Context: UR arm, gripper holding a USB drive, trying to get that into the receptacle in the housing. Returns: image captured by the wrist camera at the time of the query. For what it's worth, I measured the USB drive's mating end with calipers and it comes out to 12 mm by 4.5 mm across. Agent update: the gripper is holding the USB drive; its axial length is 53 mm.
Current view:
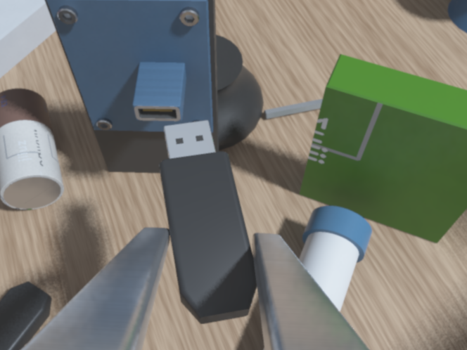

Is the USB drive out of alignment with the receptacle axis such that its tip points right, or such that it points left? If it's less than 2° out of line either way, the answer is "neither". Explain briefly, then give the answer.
Tip at (186, 127)
50 mm back along its center line: (221, 304)
If it were straight, that would be at (169, 306)
The difference has a component of 51.6 px right
At about 4.47 px/mm, that's 51.6 / 4.47 = 11.5 mm
Its back end leans asin(11.5 / 50) = 13° that way, so its tip points left
So: Left

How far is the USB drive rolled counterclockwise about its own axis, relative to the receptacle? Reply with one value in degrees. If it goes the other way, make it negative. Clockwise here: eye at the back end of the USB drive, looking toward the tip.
-3

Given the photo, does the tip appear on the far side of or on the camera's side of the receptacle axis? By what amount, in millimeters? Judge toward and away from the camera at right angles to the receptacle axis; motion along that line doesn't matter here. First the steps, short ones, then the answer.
Tip at (186, 127), receptacle at (157, 113)
Gap along the axis ≈ 20.4 mm
Pushed straight in, it lands at (191, 71)
Its miss has a component of 45.7 px towards the camera
Scale that way ≈ 2.19 px/mm
Offset = 45.7 / 2.19 = 20.9 mm
So: Camera's side, 20.9 mm

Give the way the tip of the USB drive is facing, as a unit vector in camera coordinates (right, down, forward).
[-0.18, -0.86, 0.47]

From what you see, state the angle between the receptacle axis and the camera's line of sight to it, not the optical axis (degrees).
51°

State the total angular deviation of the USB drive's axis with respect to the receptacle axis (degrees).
13°
